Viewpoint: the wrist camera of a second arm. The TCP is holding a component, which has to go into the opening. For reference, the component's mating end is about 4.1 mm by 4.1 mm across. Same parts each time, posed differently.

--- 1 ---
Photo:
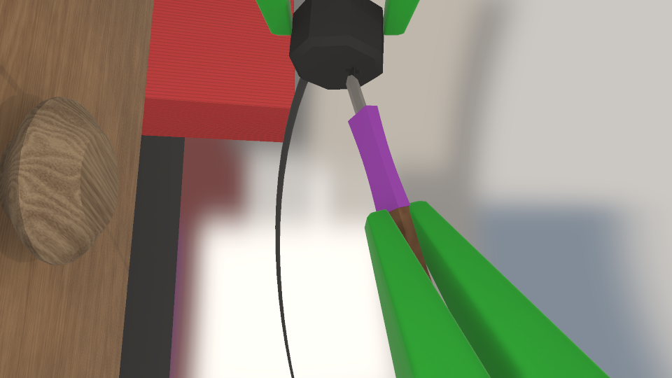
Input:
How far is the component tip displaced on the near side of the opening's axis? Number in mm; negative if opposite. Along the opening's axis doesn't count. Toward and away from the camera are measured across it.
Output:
+1.6
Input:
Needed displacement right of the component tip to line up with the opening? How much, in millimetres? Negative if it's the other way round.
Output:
+0.8

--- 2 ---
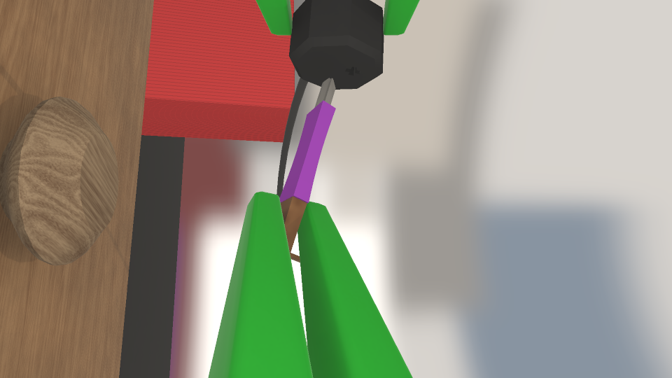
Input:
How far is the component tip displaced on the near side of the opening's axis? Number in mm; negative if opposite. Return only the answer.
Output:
-0.4
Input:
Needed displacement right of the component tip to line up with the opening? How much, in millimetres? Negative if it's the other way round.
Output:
+6.6

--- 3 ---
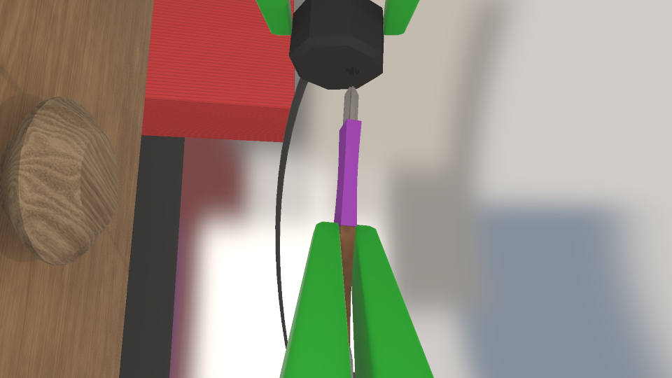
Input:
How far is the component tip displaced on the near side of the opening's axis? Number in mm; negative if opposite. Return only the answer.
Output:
0.0
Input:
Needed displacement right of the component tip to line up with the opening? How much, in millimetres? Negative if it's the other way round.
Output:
0.0

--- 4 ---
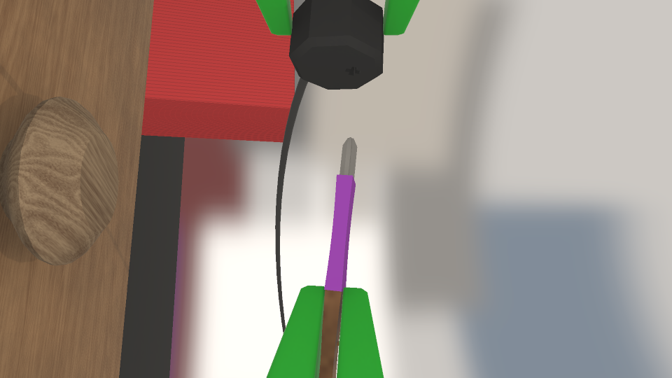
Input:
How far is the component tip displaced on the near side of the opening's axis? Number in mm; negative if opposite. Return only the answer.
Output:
+1.2
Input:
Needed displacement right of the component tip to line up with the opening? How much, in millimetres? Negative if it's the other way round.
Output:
-0.4

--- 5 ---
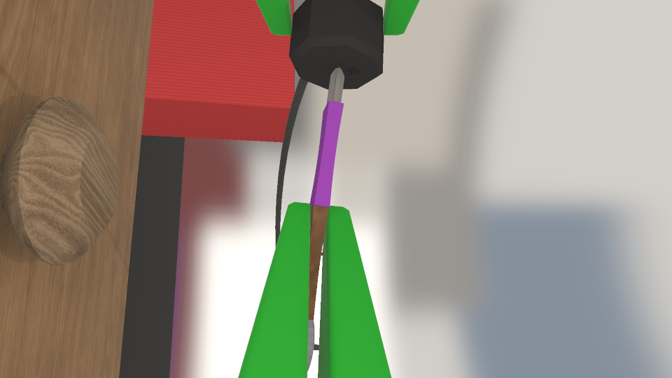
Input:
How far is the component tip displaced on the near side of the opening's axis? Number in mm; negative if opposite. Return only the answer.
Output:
+1.3
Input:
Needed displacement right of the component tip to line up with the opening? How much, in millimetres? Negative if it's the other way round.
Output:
+4.5

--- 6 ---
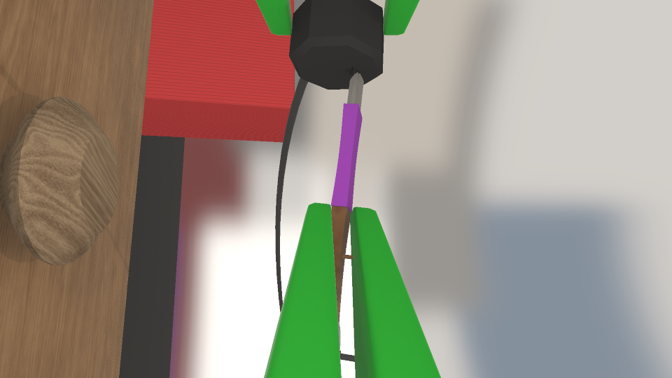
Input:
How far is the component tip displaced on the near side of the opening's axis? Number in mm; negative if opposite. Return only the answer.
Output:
-0.4
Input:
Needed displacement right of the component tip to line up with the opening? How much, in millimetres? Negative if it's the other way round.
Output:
-1.5

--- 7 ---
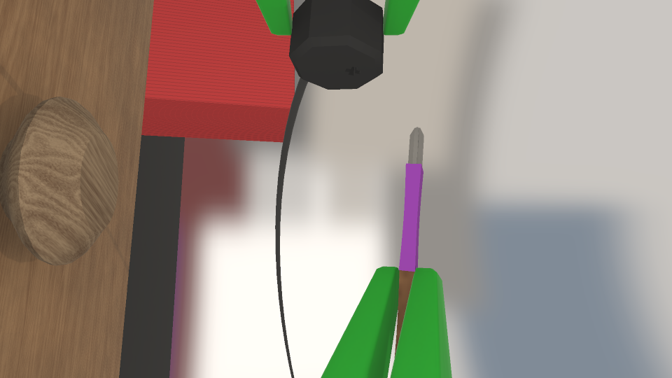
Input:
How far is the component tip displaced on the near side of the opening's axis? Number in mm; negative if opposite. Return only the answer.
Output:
-5.6
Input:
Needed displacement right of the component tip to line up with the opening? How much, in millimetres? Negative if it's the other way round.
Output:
-20.3

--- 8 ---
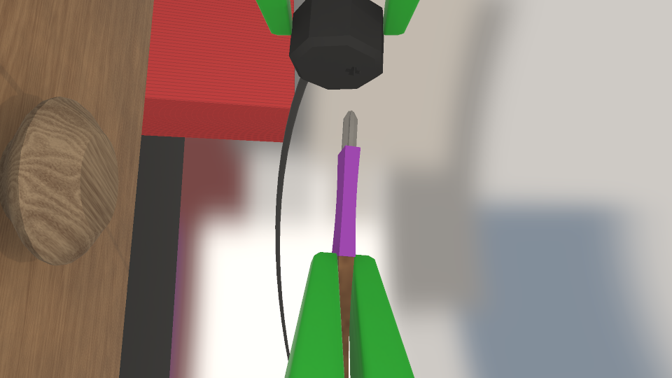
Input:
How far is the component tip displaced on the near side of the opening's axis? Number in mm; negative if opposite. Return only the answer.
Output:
+0.2
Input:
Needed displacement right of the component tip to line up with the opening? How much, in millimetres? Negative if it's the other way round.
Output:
-0.1
